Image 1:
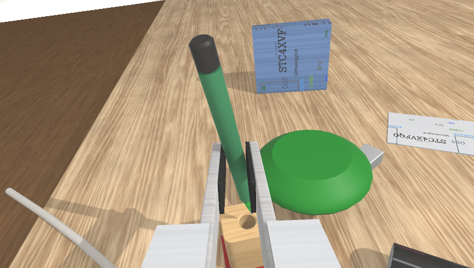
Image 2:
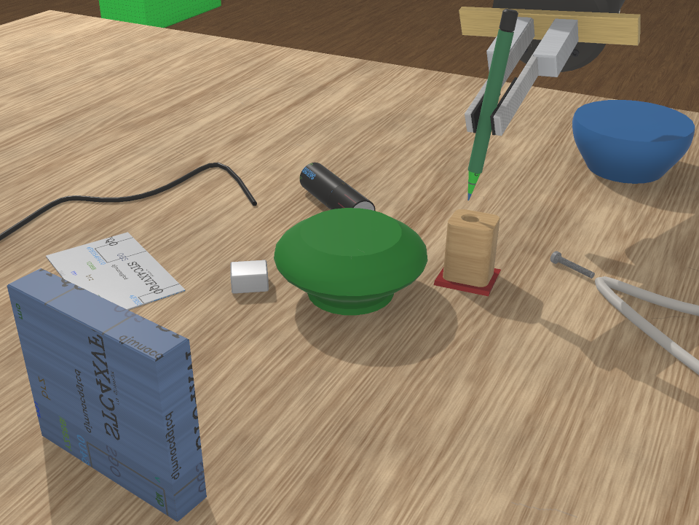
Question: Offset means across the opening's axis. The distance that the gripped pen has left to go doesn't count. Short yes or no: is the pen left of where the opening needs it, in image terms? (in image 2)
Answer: Yes
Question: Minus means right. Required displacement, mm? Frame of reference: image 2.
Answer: -3 mm
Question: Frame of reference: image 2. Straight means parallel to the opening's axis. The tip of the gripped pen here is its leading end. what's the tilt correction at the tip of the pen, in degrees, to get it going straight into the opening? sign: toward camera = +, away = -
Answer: -2°
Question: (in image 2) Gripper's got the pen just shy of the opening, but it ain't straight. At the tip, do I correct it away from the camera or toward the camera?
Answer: Away
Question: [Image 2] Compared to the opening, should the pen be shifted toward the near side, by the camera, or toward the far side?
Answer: Toward the near side, 3 mm.
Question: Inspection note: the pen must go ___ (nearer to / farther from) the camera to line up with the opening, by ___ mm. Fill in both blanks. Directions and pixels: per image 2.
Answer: Nearer to, 3 mm
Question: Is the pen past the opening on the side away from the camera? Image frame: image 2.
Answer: Yes
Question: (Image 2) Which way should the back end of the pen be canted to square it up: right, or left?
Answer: It should be canted left.
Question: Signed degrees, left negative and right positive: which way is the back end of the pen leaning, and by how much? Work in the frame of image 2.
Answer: +7°
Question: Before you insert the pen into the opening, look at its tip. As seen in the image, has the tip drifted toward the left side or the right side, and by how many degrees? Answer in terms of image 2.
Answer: The left side, 7 degrees
